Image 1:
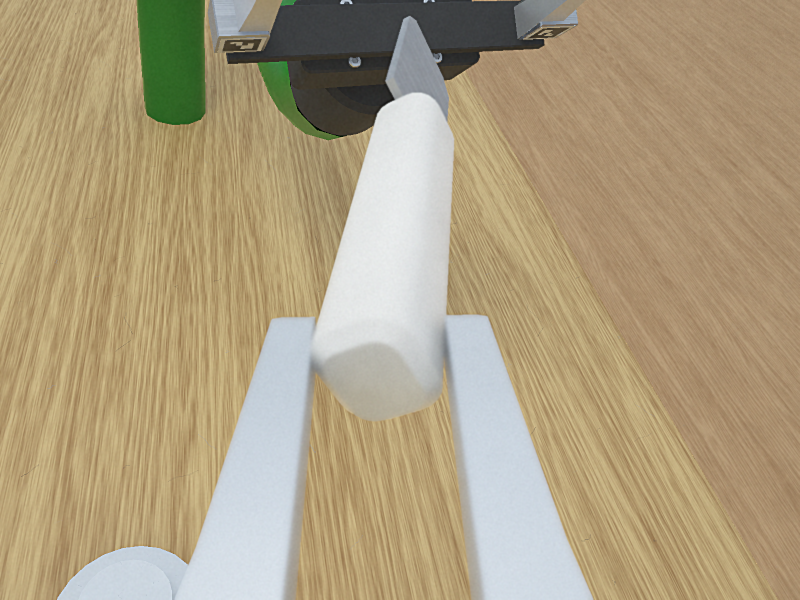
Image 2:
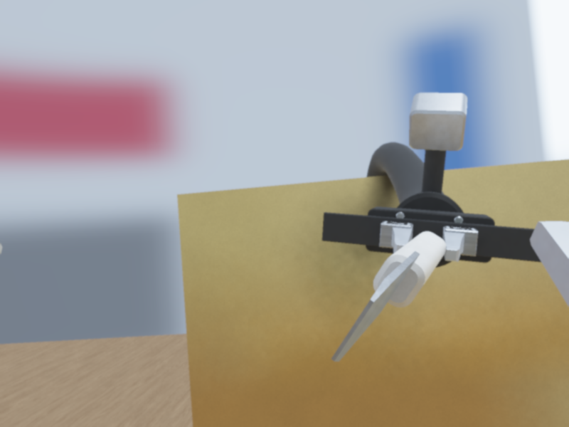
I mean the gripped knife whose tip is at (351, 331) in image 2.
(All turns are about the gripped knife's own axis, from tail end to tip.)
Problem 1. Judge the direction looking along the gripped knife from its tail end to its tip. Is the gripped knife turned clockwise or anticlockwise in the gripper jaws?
anticlockwise
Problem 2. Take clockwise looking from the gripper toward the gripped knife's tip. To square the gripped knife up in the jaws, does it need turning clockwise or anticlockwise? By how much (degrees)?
28 degrees clockwise
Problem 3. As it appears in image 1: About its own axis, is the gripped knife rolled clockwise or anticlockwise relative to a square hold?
anticlockwise
